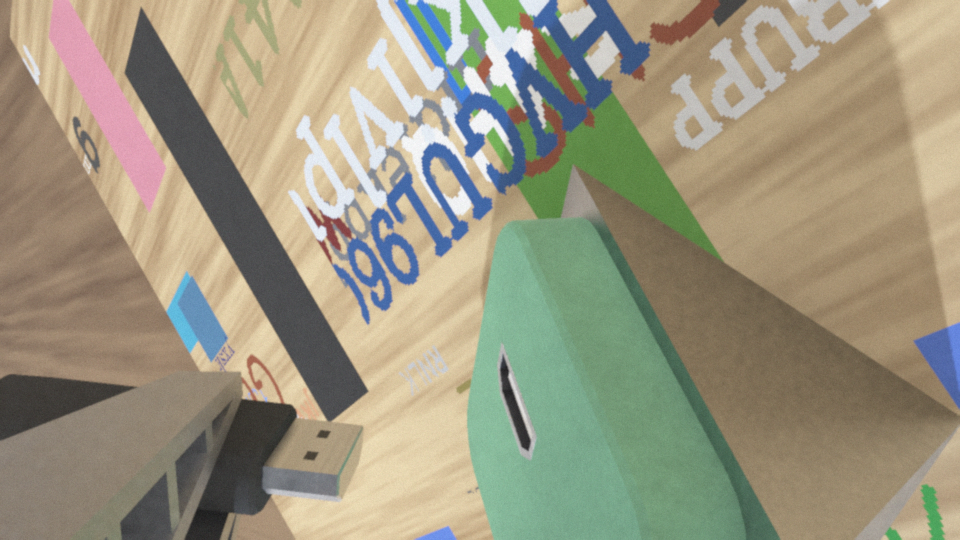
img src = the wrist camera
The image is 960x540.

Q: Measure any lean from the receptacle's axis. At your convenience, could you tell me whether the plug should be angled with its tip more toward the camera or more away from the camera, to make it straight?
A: Away
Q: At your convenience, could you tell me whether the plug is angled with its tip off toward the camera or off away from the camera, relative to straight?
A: Toward
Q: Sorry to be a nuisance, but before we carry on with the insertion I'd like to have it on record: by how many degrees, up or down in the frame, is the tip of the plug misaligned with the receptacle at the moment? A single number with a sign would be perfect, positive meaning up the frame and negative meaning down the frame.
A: -13°
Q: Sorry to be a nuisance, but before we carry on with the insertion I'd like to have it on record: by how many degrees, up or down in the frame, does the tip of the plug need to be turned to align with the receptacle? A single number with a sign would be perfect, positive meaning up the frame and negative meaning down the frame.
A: +13°
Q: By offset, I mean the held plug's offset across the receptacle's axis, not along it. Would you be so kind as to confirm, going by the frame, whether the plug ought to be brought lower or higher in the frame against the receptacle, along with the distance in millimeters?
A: Higher, 5.3 mm
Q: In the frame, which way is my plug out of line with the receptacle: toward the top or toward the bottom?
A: bottom
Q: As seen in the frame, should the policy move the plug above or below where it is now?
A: Above
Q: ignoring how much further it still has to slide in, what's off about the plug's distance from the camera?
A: it's too close
